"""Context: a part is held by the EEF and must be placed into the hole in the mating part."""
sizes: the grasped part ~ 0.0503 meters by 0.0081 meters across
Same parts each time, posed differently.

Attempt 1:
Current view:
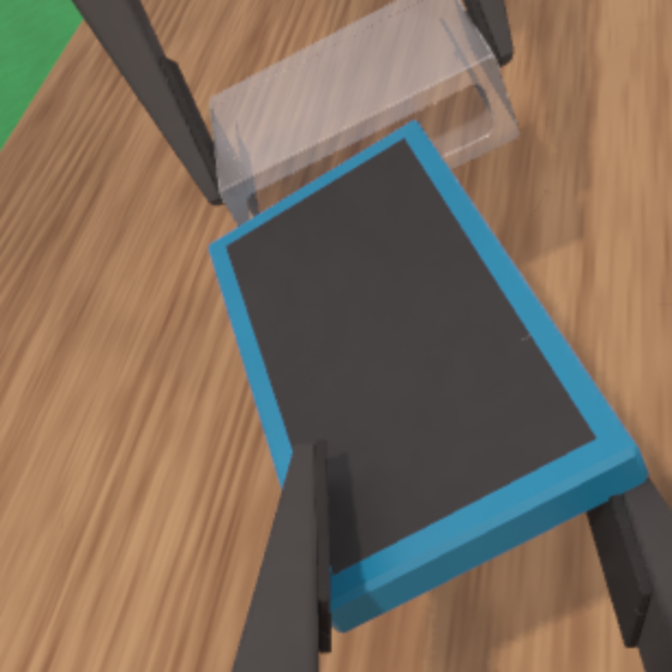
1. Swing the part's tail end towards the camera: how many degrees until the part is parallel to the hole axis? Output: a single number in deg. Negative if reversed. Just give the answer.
3
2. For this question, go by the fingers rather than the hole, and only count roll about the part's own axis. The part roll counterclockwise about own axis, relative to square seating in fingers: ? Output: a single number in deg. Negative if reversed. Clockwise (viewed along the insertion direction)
26
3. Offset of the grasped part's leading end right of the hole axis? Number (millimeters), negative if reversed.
-12.4
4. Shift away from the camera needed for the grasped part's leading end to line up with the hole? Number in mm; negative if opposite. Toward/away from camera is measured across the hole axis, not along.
-1.7

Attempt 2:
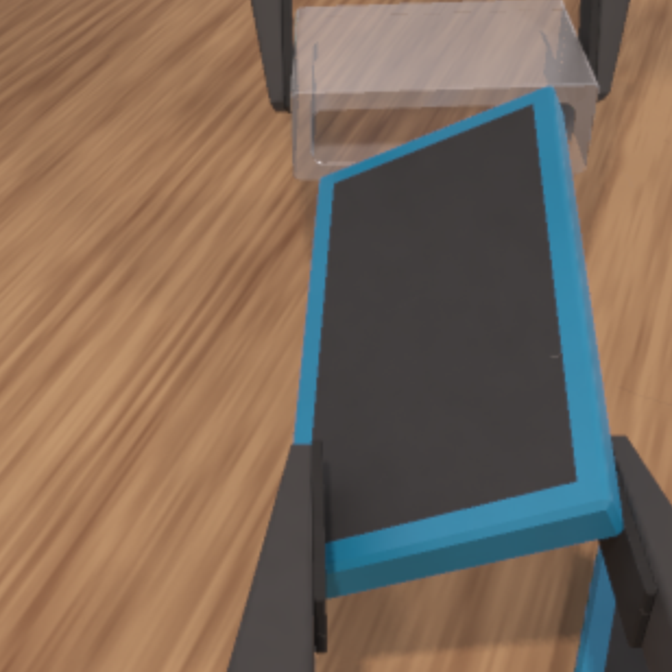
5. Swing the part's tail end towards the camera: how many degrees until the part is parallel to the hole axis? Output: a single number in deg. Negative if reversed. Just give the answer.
6
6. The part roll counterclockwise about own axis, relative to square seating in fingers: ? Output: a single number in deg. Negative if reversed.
25
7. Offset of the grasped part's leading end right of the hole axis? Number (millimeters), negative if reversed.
-1.2
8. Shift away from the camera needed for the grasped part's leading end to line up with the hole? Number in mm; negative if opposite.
-0.3

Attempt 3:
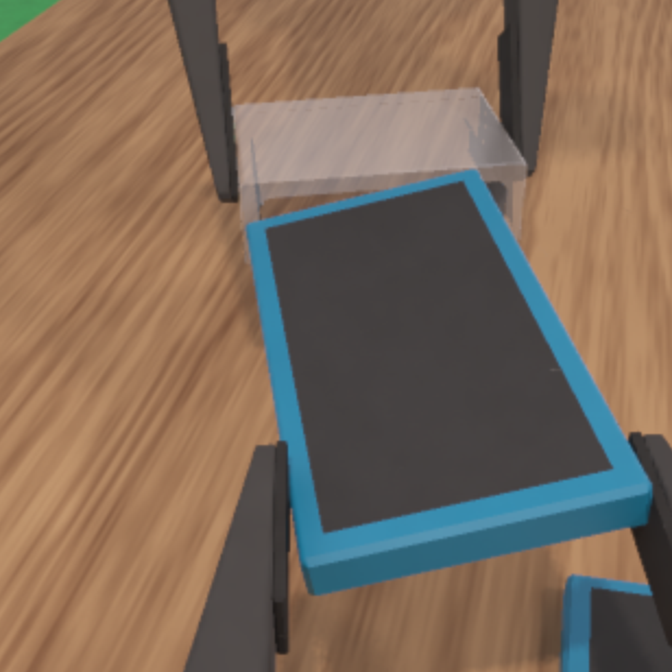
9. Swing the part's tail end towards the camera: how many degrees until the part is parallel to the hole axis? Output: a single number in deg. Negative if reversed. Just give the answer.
2
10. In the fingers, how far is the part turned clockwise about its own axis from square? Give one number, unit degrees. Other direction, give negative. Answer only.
-9
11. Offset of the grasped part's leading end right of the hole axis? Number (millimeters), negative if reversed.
-3.9
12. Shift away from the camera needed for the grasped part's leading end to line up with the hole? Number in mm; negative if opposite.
4.0

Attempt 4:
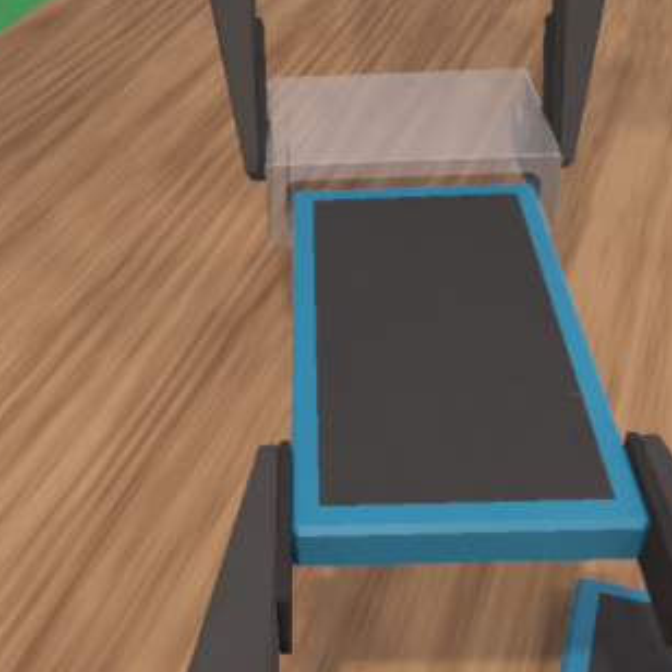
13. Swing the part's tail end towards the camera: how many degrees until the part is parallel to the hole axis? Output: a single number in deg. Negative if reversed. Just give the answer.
0
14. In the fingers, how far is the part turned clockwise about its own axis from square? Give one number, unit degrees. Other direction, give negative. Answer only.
0
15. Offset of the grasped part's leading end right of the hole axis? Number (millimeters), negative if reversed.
0.0
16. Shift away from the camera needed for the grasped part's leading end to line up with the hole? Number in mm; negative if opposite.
0.0

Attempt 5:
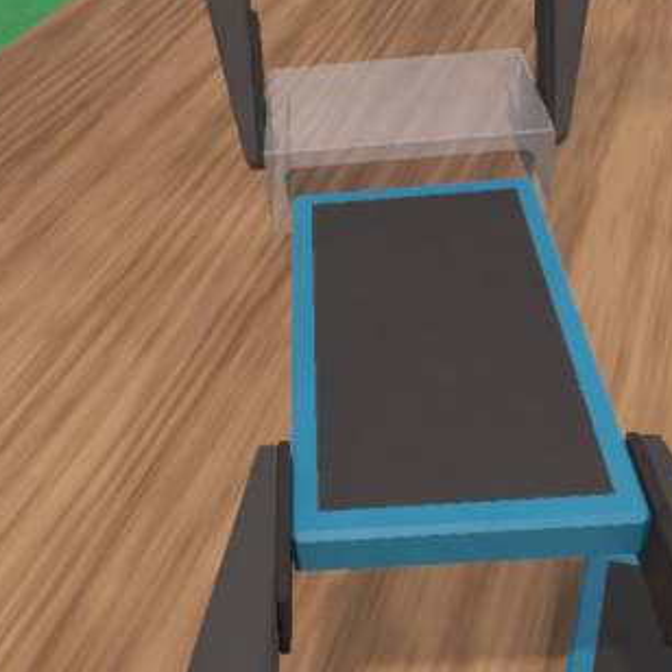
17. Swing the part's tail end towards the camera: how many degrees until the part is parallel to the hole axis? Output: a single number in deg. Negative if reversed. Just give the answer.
0
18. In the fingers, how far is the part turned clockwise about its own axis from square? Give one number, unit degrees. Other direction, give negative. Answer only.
-3
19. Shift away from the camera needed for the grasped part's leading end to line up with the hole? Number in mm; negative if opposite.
-0.8
